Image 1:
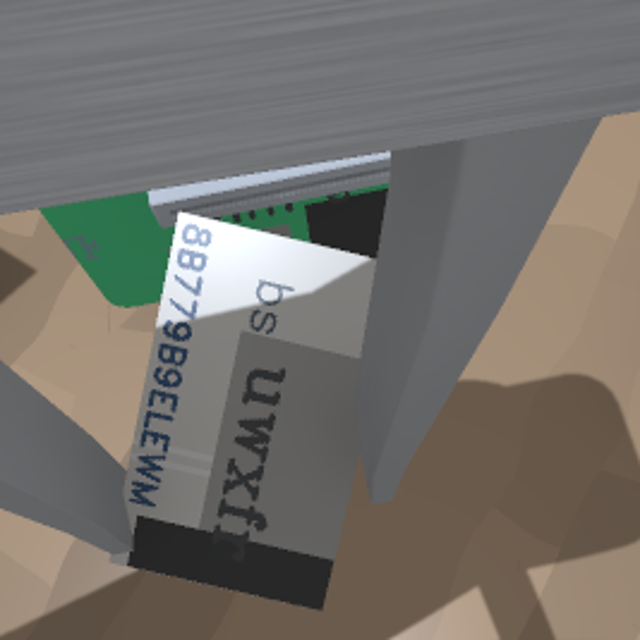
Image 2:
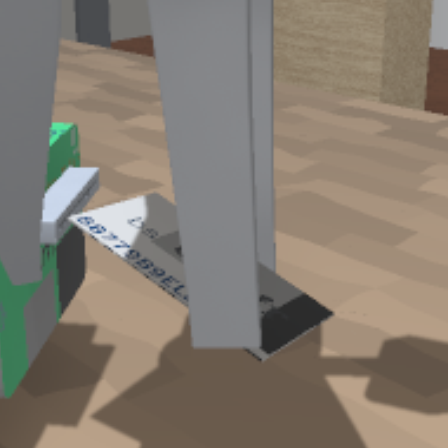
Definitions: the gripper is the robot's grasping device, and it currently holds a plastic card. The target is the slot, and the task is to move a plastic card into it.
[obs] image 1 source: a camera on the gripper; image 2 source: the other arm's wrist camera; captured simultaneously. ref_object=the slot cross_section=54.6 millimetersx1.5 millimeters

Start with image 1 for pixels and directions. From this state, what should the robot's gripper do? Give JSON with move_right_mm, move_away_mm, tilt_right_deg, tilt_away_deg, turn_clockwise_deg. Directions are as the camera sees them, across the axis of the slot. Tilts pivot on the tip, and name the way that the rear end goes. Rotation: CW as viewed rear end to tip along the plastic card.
{"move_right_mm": 0.0, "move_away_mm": 0.1, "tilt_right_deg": 25, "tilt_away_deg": -23, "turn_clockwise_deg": -3}
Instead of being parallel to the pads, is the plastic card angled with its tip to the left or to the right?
right
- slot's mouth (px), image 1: (282, 192)
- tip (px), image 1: (292, 238)
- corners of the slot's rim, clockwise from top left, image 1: (173, 212), (390, 168), (390, 172), (174, 216)
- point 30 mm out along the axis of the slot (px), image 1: (305, 300)
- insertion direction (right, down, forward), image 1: [-0.20, -0.94, 0.27]
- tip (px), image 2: (113, 204)
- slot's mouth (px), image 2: (79, 203)
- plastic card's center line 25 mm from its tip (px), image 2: (163, 239)
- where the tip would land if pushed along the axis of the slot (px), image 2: (79, 202)
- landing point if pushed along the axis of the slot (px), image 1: (282, 191)
